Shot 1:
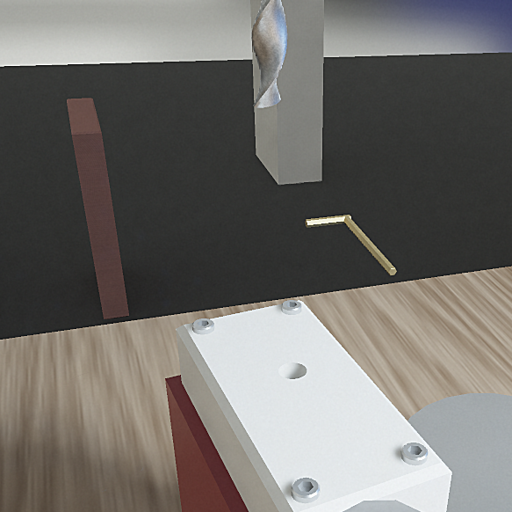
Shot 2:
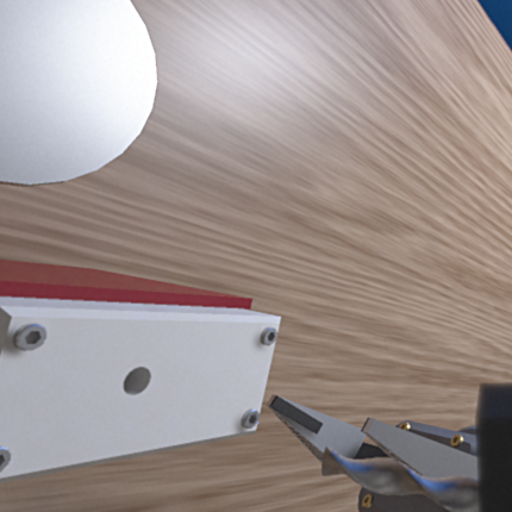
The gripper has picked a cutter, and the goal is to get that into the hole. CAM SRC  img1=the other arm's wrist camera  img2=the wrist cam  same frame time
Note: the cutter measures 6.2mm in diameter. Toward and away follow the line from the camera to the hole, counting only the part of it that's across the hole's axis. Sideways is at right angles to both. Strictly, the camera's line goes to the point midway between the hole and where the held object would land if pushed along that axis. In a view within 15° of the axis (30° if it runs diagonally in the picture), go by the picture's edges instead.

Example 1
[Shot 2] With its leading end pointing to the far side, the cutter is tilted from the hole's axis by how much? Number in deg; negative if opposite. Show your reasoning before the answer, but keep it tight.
If it were straight, the cutter would be seen about 54° from end-on
It's seen about 68° from end-on
Its rear end leans 68 - 54 = 14° to the far side, so its leading end points to the near side
Final answer: -14
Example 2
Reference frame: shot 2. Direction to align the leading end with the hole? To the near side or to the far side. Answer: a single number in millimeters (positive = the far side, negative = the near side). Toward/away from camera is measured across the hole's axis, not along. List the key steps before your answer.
Shot 2: leading end at [325, 461], hole at [137, 380]
Shot 1: leading end at [267, 102], hole at [292, 370]
Let g be the gap along the axis, d the offset away from shot 2's camera, and s the offset downward in shot 2
s ≈ 4.1 mm
In shot 2 it looks 35.5 mm out along the axis: 0.61 g + 0.79 d - 0.02 s = 35.5
In shot 1 it looks 49.1 mm out along the axis: 0.82 g - 0.58 d - 0.04 s = 49.1
Solving: g = 59.5 mm, d = -0.9 mm
Final answer: 0.9
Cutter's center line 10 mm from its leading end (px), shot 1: [269, 49]
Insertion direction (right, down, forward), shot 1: [-0.05, 0.84, 0.54]
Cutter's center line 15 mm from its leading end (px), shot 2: [399, 479]
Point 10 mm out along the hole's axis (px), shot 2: [166, 389]
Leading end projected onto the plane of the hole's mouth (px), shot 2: [122, 397]
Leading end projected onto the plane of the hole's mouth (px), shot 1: [274, 368]
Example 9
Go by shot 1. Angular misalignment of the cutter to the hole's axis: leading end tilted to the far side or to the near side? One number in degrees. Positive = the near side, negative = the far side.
-13
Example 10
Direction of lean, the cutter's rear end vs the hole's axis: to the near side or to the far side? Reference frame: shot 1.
Near side
